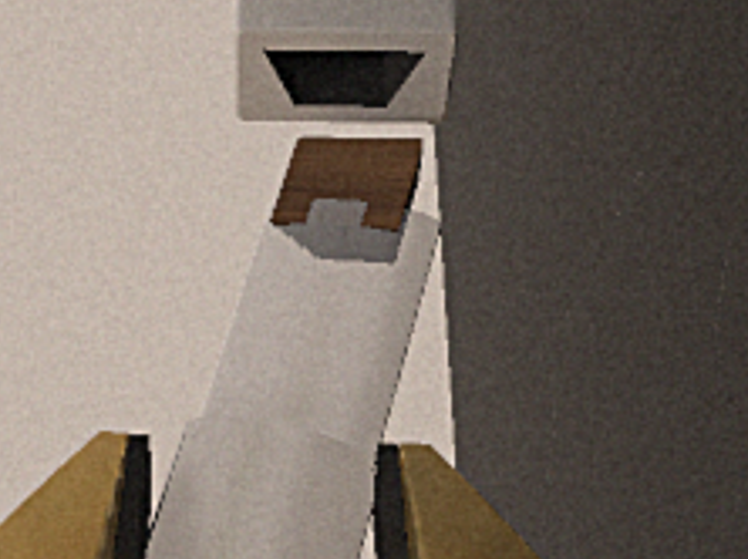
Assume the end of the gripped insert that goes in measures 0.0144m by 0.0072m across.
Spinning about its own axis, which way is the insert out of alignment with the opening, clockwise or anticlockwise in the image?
It's out anticlockwise.
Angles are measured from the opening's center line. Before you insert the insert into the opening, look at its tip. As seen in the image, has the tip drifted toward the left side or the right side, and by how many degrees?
The right side, 16 degrees
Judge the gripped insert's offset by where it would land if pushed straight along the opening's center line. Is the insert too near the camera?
No
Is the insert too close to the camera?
No.
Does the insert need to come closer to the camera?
Yes.
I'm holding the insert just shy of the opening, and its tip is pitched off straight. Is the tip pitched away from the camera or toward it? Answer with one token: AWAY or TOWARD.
TOWARD
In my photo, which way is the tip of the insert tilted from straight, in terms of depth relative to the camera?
Toward the camera
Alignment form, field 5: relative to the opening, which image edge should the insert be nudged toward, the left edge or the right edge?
Left edge
